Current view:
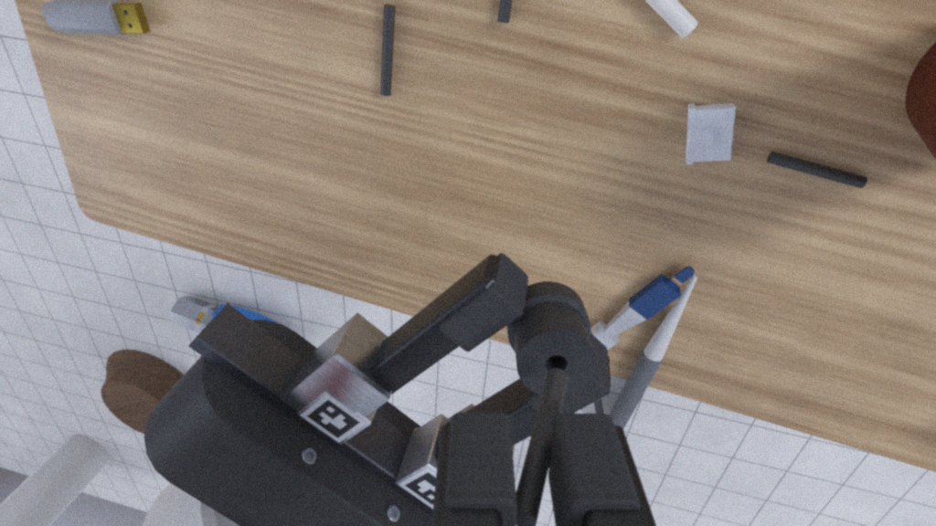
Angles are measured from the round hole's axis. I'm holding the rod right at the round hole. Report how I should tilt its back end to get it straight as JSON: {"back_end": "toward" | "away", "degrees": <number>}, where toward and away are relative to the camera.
{"back_end": "toward", "degrees": 4}

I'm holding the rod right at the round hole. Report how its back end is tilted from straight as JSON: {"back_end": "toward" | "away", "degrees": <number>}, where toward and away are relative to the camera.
{"back_end": "away", "degrees": 4}

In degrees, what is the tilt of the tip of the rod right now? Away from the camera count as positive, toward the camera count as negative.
-4°

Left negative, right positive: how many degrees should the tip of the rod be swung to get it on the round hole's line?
-17°

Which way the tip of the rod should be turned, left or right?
It should be turned to the left.

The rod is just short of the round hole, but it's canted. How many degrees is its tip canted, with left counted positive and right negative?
-17°

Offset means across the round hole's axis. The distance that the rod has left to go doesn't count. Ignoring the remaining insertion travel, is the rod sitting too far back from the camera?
No.

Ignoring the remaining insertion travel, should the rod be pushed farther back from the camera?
Yes.
